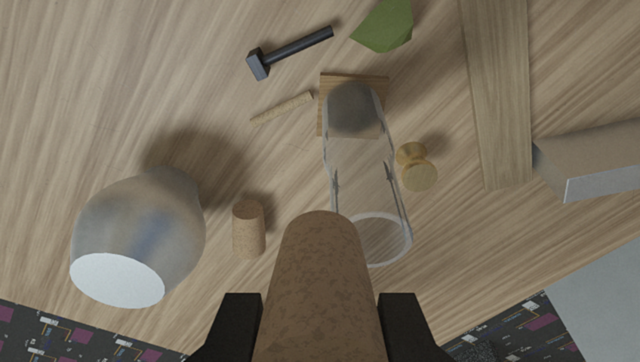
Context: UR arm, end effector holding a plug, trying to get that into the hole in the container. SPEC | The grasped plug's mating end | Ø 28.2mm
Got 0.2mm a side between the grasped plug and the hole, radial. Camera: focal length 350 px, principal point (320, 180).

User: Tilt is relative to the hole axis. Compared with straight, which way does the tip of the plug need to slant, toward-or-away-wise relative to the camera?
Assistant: Toward the camera

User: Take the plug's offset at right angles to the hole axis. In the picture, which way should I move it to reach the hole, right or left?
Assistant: right

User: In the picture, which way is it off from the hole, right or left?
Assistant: left

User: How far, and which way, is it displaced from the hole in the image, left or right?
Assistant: 19 mm left

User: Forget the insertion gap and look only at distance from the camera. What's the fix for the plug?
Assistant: Move it away from the camera.

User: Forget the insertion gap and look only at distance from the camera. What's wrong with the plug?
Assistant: Too close to the camera.

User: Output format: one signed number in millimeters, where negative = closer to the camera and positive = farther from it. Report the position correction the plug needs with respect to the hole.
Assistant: 26
